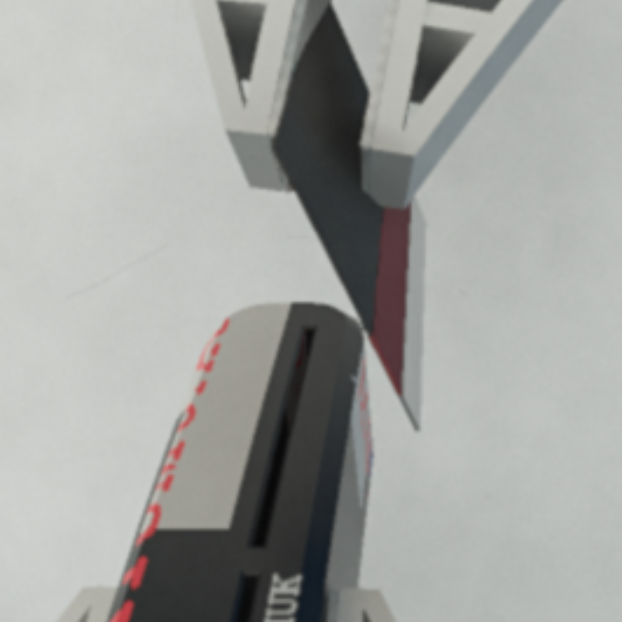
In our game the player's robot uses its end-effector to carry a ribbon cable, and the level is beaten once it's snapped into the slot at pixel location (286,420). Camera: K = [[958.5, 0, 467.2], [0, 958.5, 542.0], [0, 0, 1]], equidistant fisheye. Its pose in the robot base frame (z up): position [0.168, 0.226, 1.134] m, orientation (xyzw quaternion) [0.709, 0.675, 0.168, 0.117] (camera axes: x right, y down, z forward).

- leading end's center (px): [421, 313]
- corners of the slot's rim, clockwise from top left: [304, 328], [314, 327], [264, 542], [251, 542]
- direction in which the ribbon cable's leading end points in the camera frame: [0.29, 0.57, 0.77]
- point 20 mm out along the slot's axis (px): [254, 195]
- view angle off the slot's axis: 53 degrees
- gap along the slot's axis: 3.9 mm
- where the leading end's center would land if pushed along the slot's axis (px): [422, 351]
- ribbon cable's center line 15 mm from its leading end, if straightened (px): [416, 152]

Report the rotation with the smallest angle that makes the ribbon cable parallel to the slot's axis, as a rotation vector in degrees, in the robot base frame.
[-7, -7, -17]

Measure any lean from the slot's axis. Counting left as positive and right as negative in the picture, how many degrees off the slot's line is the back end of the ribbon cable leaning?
18°

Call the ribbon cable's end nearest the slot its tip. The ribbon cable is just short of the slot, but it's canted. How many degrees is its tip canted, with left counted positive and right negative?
-18°

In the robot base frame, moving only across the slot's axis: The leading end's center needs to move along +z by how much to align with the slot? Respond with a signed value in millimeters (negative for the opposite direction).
+8.2

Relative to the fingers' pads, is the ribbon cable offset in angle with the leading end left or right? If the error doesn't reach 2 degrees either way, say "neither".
right

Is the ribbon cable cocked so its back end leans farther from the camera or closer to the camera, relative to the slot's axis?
closer

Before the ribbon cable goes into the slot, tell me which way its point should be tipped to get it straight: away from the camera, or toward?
Toward

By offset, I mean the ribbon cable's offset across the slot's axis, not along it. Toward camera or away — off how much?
8.2 mm away from the camera.

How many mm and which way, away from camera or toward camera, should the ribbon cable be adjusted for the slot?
8.2 mm toward the camera.

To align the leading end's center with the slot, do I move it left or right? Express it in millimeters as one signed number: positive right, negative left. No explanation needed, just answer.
-12.0

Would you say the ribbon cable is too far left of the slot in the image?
No

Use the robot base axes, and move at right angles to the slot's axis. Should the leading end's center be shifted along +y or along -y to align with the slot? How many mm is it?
11.6 mm -y

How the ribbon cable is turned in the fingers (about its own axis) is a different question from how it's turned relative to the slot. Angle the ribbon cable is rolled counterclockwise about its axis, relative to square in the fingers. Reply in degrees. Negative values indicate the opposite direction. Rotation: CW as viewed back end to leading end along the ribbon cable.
+4

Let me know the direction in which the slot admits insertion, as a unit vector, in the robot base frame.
[0.93, 0.00, -0.37]

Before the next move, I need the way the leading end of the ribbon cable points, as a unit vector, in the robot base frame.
[0.83, 0.31, -0.46]
